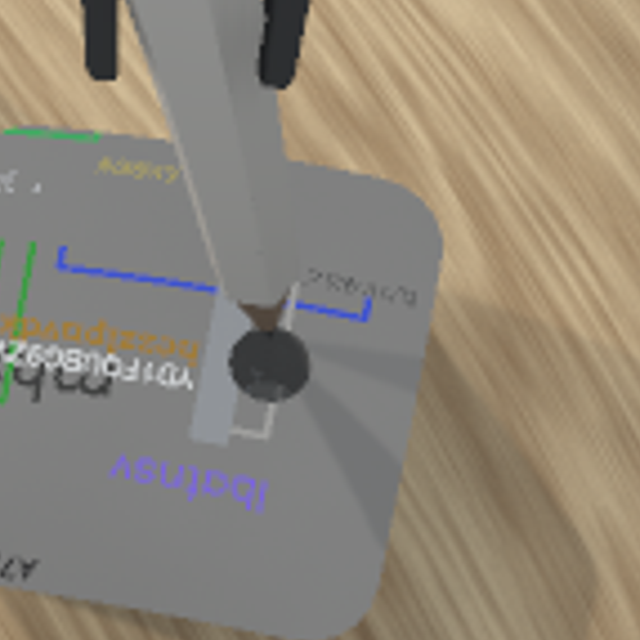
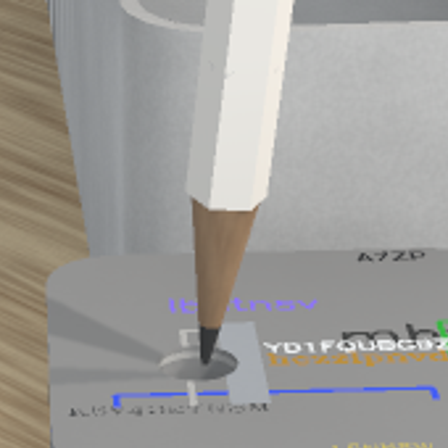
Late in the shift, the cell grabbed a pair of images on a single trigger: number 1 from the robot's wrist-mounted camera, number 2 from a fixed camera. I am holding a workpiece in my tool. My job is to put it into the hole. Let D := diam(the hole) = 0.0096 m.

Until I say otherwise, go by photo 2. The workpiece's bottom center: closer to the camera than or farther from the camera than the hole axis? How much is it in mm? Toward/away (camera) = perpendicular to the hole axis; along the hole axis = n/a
3.2 mm closer
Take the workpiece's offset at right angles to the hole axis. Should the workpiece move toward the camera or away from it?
away
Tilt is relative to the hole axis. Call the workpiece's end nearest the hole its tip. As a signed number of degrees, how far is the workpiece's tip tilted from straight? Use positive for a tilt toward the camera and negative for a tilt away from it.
-4.6°
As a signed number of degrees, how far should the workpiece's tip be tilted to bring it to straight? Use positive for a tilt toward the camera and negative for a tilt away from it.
+4.6°
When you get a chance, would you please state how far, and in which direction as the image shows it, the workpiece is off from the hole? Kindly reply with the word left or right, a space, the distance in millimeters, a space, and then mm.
right 0.9 mm
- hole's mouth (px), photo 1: [270, 363]
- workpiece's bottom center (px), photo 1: [269, 334]
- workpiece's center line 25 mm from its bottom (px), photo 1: [253, 258]
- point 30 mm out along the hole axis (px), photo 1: [273, 304]
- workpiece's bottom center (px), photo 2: [205, 363]
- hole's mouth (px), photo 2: [197, 363]
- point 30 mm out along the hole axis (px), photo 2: [200, 116]
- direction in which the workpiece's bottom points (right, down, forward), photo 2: [-0.08, 0.79, 0.60]
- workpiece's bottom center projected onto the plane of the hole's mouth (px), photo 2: [204, 375]
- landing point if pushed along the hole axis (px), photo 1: [269, 337]
